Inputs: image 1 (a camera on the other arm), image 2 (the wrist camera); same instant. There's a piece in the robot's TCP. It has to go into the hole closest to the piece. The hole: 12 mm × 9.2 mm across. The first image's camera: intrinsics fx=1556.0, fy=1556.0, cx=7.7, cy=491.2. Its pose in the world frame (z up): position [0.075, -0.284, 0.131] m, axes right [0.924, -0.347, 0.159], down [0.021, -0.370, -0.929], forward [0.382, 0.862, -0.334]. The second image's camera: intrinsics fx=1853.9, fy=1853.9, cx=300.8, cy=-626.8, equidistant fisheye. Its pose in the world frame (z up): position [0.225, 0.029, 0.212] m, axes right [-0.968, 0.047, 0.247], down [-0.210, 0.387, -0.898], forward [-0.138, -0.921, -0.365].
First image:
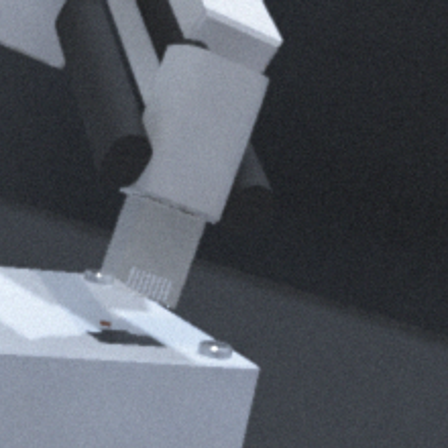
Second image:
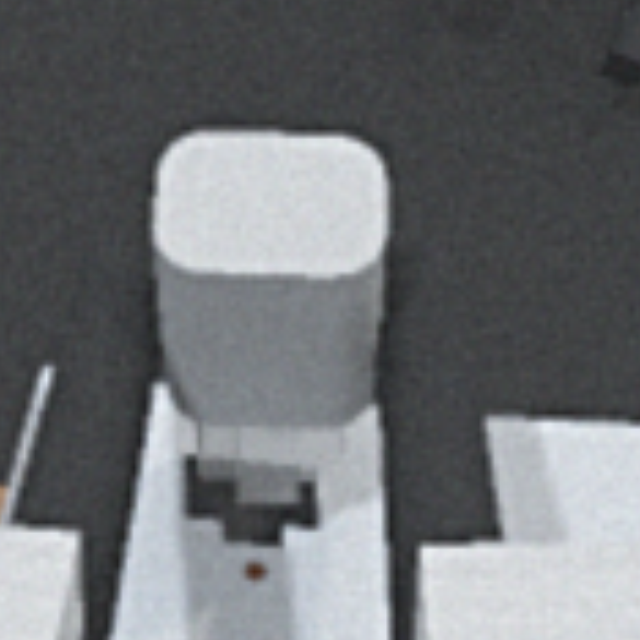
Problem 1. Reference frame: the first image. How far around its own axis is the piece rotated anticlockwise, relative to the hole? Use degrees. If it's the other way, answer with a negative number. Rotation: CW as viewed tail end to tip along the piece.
-3
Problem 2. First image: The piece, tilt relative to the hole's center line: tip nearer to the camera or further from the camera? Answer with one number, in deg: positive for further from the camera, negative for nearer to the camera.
-13
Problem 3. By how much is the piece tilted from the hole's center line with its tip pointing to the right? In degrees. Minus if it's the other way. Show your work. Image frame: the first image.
Tip at (135,295)
30 mm back along its center line: (199,115)
If it were straight, that would be at (171,107)
The difference has a component of 29.6 px to the right
At about 6.39 px/mm, that's 29.6 / 6.39 = 4.6 mm
Its tail end leans asin(4.6 / 30) = 9° that way, so its tip points to the left
So: -9
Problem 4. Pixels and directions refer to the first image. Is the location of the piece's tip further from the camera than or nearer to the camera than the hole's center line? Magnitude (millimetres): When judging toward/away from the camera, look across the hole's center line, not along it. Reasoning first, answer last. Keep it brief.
The first image: tip at (135,295), hole at (126,339)
The second image: tip at (270,448), hole at (251,492)
Let g be the gap along the axis, d the offset away from the first image's camera, and s the offset to the right in the first image
s ≈ 0.1 mm
In the first image it looks 7.2 mm out along the axis: 0.97 g + 0.23 d = 7.2
In the second image it looks 4.2 mm out along the axis: 0.58 g - 0.81 d + 0.09 s = 4.2
Solving: g = 7.4 mm, d = 0.1 mm
So: 0.1 mm further
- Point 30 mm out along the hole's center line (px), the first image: (161,154)
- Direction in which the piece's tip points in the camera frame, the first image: [-0.33, 0.94, 0.12]
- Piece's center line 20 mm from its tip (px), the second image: (270,335)
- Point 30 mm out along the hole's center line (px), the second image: (342,291)
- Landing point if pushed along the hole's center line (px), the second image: (250,492)
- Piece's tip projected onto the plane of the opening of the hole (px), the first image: (127,339)
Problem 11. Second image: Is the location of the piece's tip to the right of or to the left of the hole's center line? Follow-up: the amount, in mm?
0.1 mm left
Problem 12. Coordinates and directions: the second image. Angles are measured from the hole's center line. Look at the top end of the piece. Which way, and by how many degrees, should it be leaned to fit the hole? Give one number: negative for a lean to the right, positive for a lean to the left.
-10°
